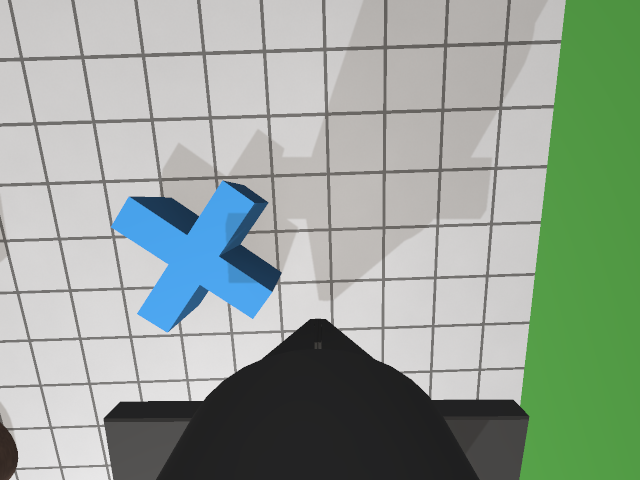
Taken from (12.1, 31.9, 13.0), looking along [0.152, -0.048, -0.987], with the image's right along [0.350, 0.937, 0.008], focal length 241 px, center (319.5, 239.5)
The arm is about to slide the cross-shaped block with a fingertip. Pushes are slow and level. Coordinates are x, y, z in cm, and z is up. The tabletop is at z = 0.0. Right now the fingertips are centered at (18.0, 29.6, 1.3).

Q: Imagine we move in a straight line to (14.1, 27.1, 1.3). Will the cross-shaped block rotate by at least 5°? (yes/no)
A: no

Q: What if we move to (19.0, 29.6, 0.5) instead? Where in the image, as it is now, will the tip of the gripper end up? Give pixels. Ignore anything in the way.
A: (324, 331)

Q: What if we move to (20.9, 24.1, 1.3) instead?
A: (242, 403)

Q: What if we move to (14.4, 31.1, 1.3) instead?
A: (320, 250)

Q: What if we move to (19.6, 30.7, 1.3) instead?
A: (346, 344)
